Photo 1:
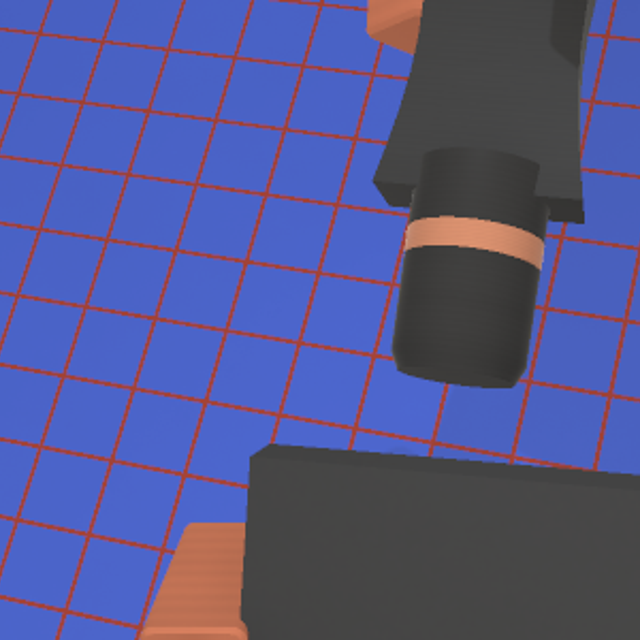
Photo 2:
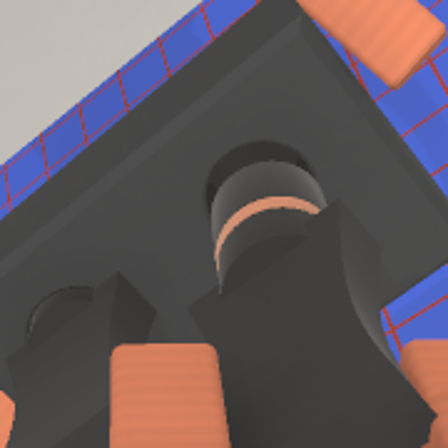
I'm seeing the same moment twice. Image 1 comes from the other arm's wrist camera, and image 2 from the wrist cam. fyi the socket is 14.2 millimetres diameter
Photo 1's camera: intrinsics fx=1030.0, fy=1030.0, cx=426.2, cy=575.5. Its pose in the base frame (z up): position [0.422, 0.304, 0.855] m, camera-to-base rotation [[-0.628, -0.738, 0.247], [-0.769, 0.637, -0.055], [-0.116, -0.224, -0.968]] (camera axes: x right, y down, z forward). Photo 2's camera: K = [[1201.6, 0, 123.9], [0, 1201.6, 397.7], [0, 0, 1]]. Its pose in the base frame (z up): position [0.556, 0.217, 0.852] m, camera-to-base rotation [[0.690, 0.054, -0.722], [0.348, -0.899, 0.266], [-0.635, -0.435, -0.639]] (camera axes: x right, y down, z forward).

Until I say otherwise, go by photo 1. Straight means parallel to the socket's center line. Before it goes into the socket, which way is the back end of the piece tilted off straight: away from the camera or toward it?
The back end is tilted 3° away from the camera.
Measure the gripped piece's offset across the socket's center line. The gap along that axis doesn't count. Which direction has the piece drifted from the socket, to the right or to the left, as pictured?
It has drifted to the left.
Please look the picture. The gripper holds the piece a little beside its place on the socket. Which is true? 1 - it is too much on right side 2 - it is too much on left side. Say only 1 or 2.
2
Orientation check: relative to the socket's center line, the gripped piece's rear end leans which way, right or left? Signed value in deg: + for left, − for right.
-3
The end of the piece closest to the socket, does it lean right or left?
It leans left.
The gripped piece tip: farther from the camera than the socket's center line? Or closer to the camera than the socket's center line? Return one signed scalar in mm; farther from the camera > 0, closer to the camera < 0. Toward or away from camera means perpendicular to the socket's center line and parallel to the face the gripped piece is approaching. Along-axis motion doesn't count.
-1.3
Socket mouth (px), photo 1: [460, 459]
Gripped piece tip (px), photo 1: [456, 377]
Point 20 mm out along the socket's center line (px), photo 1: [477, 263]
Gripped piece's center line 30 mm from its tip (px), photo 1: [498, 77]
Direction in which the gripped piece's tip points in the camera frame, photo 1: [-0.14, 0.99, 0.07]
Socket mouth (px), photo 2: [260, 196]
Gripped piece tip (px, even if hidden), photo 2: [266, 207]
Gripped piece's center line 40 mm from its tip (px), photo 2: [308, 394]
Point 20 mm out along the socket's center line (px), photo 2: [278, 260]
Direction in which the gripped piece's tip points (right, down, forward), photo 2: [0.00, -0.57, 0.82]
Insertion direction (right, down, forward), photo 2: [0.00, -0.51, 0.86]
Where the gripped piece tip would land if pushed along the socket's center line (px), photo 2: [260, 183]
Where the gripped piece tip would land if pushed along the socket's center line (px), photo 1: [449, 458]
